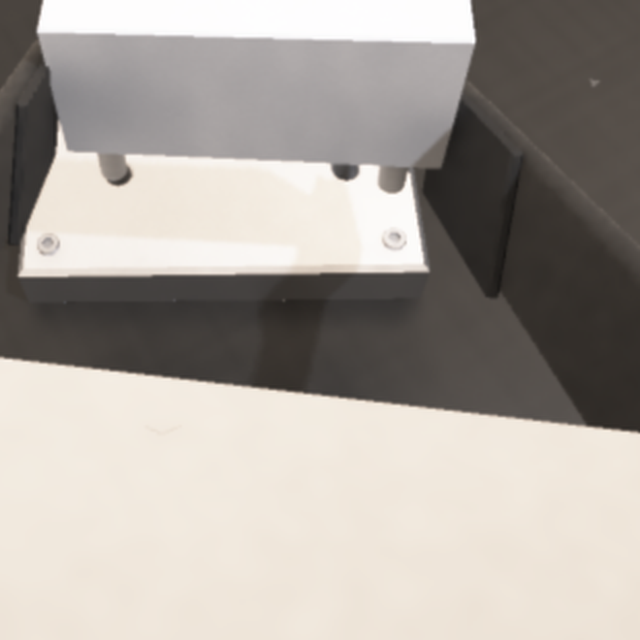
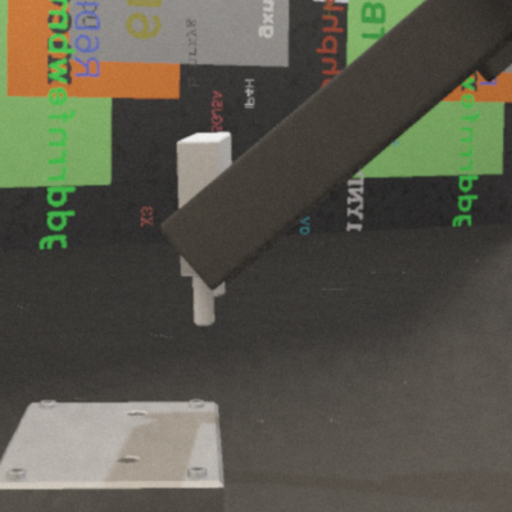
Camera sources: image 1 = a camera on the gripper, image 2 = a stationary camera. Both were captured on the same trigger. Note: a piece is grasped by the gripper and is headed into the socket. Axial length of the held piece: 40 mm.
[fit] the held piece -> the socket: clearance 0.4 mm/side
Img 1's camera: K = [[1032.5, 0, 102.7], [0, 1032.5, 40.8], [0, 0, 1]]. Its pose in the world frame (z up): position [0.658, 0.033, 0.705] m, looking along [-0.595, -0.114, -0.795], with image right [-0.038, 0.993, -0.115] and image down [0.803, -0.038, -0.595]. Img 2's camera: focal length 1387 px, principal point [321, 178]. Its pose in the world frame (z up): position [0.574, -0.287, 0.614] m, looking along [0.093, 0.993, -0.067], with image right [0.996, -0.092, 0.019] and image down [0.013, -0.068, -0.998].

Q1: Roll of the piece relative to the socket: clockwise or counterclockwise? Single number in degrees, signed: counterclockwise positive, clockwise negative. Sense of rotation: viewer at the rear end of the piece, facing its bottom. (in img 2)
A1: -5

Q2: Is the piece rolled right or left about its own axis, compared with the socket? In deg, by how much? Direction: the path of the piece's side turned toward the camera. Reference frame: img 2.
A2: Left, 5°
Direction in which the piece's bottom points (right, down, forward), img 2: [0.02, 1.00, 0.06]

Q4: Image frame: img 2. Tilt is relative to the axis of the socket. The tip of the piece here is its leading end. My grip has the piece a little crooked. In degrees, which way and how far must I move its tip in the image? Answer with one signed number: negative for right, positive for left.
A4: 2°
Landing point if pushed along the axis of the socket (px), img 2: [209, 431]
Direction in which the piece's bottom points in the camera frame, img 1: [0.11, 0.63, 0.77]
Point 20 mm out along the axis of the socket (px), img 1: [228, 113]
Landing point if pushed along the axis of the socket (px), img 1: [249, 257]
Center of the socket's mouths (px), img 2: [132, 434]
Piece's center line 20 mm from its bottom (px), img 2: [208, 224]
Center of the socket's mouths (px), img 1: [230, 170]

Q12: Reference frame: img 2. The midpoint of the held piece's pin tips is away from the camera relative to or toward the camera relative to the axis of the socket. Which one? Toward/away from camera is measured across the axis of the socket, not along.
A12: Away

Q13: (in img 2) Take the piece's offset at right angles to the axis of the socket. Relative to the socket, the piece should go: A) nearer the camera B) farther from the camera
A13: A
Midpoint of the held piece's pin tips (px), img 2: [210, 308]
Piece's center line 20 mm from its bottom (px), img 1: [249, 102]
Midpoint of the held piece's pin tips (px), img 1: [249, 177]
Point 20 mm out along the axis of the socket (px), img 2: [133, 349]
